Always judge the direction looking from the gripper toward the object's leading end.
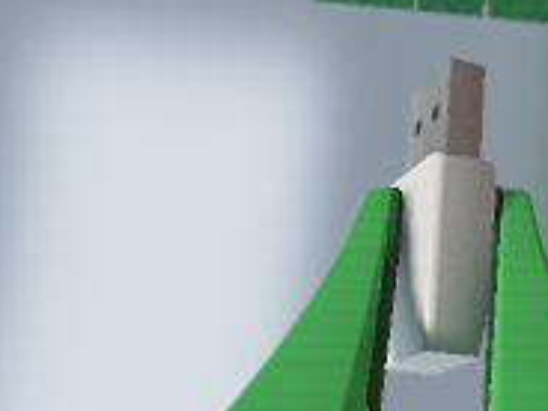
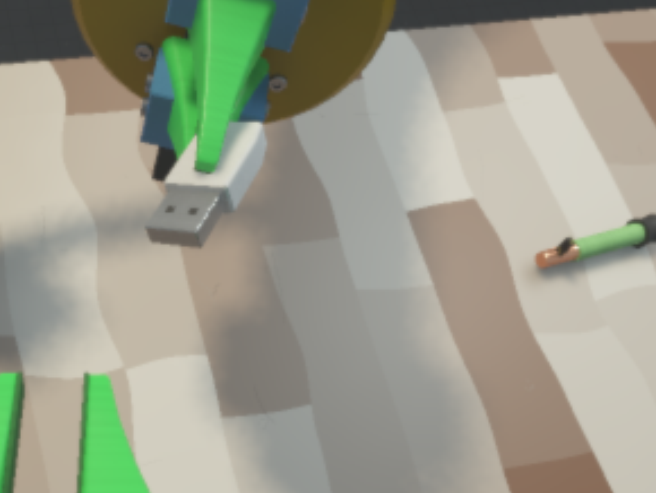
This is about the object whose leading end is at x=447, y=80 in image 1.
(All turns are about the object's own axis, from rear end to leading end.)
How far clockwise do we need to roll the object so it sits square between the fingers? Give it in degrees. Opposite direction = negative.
-29.1
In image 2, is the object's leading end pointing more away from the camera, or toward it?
Toward
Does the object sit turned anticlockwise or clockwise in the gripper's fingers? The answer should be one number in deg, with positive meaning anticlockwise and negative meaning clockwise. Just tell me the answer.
-29.1
